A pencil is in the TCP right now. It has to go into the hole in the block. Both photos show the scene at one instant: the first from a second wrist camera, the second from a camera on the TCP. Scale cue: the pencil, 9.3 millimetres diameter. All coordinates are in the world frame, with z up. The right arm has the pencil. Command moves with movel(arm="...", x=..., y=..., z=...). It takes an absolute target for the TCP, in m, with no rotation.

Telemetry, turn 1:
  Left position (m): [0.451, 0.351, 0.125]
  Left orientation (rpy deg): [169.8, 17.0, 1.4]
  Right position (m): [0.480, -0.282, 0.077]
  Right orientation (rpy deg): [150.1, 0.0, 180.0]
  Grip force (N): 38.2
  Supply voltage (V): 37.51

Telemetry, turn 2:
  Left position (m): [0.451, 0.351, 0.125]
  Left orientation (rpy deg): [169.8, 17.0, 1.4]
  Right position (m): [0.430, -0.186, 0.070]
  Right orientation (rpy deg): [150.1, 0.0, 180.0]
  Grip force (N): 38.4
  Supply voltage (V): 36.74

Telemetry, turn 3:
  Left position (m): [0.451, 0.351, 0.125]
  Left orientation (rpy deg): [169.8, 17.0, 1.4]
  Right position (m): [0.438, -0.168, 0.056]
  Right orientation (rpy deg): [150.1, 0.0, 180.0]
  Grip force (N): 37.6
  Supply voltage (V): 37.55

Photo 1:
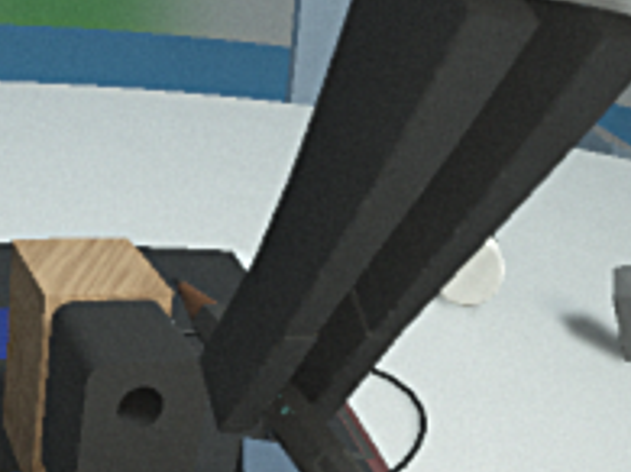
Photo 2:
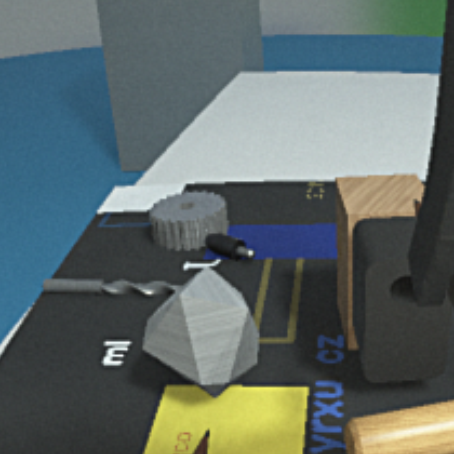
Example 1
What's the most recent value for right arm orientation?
[150.1, 0.0, 180.0]
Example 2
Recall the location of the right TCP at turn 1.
[0.480, -0.282, 0.077]
